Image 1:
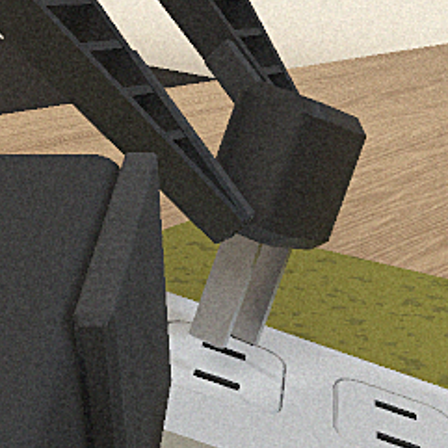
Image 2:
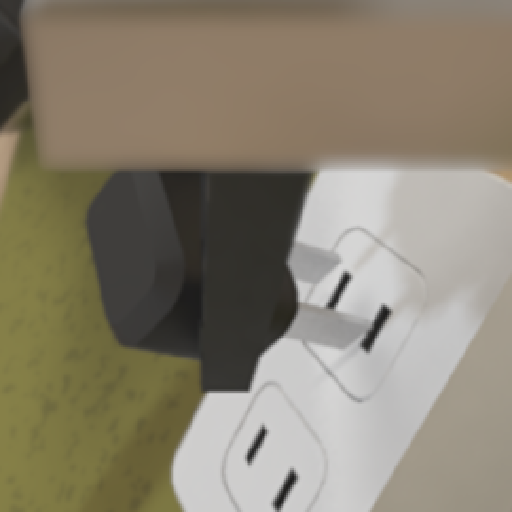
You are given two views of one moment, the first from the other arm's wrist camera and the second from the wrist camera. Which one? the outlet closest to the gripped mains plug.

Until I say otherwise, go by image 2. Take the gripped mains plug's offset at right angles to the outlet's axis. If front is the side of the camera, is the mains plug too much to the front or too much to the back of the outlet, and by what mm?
Too much to the front, 1.2 mm.

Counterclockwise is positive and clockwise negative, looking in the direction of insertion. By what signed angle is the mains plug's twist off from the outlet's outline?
-25°

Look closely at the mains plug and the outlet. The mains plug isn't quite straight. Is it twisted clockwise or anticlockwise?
clockwise

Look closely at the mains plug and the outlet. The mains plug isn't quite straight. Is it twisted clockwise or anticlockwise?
clockwise

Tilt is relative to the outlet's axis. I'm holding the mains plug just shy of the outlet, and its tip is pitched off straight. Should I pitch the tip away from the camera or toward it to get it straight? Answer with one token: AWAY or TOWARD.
TOWARD

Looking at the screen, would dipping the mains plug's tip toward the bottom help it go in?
Yes

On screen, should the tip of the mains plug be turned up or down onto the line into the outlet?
down

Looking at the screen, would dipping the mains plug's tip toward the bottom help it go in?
Yes
